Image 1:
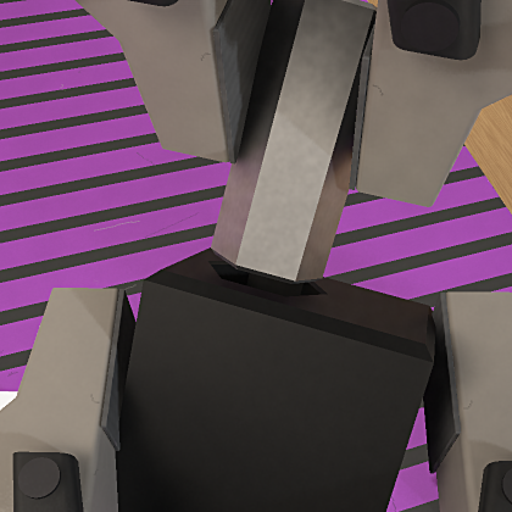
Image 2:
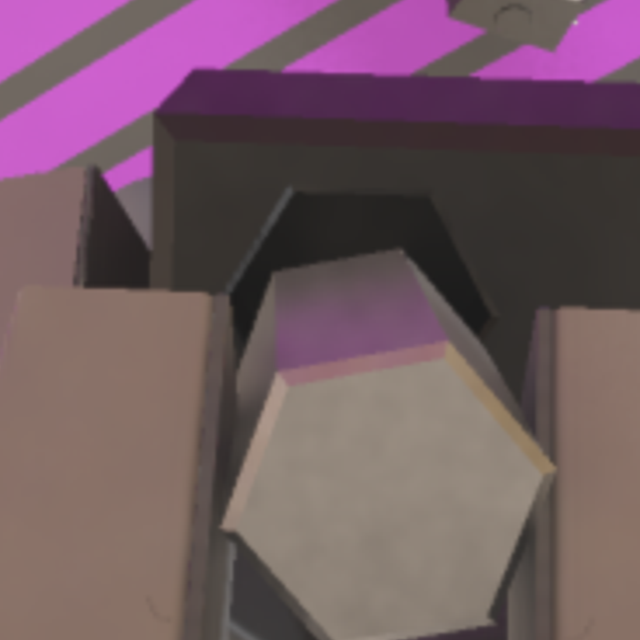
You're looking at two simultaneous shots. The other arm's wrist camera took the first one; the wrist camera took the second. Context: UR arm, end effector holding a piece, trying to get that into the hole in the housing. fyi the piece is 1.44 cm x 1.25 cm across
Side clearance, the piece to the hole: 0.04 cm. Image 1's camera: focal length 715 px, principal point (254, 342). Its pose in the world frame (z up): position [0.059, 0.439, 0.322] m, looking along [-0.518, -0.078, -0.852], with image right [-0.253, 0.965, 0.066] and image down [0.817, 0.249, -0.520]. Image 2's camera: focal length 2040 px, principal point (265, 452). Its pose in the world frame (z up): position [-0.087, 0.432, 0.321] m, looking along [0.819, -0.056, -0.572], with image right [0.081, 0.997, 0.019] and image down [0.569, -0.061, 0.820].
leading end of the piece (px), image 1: (265, 267)
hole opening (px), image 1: (266, 277)
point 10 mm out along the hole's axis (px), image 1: (284, 200)
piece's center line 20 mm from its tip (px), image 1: (310, 104)
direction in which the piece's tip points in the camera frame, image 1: [-0.26, 0.92, 0.29]
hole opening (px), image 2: (356, 311)
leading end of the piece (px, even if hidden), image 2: (356, 366)
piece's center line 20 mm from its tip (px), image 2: (374, 444)
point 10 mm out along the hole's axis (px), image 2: (357, 348)
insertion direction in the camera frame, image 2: [0.04, -0.26, 0.97]
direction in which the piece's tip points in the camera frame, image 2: [0.00, -0.23, 0.97]
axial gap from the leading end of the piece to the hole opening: 0.18 cm
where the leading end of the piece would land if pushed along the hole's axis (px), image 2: (355, 359)
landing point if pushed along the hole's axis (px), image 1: (262, 281)

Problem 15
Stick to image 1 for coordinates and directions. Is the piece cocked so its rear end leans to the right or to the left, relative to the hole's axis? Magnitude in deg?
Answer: 3 deg right

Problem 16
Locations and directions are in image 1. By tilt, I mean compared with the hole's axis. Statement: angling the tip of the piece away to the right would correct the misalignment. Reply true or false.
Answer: true

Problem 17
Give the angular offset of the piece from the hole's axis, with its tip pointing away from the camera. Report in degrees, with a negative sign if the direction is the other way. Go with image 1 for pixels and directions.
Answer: -2

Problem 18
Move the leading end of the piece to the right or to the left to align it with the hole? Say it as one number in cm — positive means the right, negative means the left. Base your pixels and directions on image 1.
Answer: 0.05

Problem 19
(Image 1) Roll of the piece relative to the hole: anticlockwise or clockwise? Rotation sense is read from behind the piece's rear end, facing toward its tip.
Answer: anticlockwise

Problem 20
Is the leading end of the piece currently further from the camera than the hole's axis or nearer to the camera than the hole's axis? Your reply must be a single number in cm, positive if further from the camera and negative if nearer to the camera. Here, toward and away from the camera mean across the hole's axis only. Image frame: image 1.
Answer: -0.28

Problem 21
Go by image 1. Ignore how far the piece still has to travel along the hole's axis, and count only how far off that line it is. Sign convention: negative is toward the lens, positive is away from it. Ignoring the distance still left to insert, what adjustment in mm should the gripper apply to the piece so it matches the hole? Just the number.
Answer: 2.8
